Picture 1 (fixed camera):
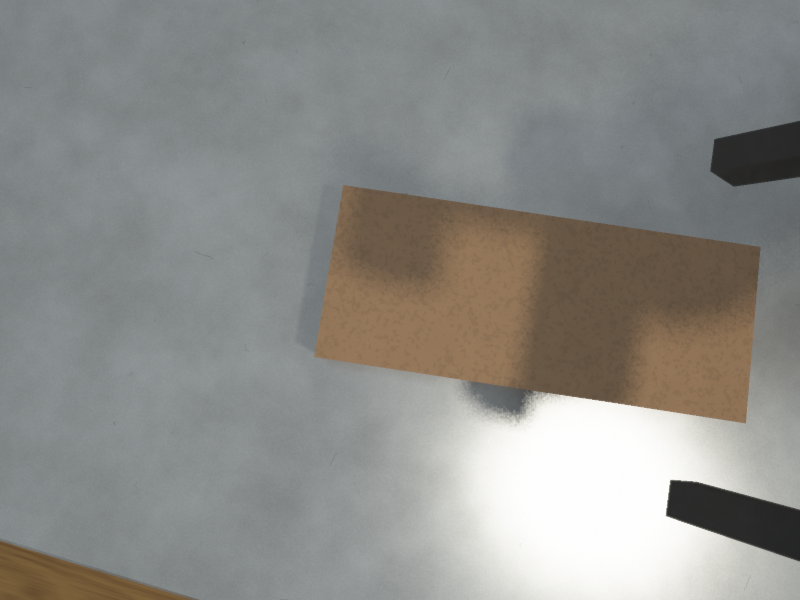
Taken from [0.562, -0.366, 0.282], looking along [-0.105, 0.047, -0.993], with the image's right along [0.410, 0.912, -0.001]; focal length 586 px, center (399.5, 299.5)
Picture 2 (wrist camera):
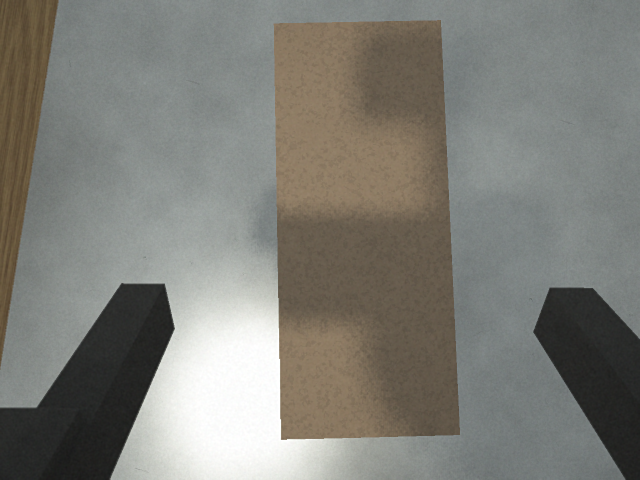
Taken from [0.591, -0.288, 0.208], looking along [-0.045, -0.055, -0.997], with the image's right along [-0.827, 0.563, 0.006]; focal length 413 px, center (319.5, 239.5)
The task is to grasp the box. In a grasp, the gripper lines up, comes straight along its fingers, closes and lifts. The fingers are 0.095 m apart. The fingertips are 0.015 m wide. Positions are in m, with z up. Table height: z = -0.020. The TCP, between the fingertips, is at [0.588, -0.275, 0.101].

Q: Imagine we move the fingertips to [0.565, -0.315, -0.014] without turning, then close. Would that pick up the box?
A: No
